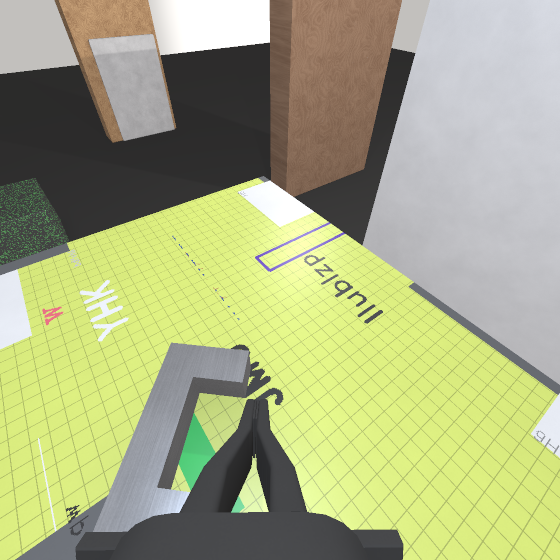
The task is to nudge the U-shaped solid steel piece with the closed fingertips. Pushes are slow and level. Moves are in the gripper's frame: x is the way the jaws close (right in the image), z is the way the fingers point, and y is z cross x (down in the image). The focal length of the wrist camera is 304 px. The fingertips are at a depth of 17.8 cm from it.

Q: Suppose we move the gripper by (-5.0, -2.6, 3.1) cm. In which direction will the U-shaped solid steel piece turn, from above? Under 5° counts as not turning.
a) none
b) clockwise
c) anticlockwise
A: c
